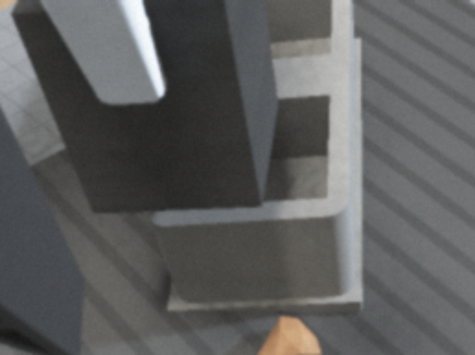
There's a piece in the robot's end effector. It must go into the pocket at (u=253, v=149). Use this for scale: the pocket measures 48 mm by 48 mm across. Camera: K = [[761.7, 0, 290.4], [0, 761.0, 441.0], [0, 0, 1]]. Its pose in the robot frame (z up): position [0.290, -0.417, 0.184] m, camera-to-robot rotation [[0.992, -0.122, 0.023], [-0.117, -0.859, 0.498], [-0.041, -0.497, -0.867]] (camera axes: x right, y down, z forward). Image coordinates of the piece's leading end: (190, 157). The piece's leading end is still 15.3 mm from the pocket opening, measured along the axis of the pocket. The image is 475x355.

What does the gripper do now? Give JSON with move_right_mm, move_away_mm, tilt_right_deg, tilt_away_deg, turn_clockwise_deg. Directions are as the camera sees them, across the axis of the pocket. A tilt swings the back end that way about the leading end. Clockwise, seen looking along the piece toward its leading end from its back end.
{"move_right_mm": 19.1, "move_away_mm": 16.8, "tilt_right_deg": -1, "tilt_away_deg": -4, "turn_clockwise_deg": -2}

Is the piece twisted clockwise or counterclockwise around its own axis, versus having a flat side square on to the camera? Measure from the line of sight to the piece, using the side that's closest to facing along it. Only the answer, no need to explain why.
clockwise

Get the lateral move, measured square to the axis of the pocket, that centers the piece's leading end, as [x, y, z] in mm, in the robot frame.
[17.6, 18.3, 1.2]

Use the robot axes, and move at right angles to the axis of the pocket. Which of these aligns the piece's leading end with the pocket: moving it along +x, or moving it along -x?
+x

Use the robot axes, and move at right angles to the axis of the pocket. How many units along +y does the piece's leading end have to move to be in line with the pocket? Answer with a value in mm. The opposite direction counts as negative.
18.3

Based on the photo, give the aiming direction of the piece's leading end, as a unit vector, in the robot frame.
[0.07, -0.08, -0.99]

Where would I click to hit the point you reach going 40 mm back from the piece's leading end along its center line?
(153, 17)

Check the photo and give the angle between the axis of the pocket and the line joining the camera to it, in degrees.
52 degrees

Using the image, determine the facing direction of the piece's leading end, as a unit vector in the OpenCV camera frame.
[0.12, 0.56, 0.82]

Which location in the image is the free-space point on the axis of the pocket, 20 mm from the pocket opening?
(242, 92)

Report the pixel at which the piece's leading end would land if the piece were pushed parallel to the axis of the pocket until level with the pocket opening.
(202, 198)

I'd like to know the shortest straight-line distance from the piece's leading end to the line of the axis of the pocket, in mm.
25.4 mm
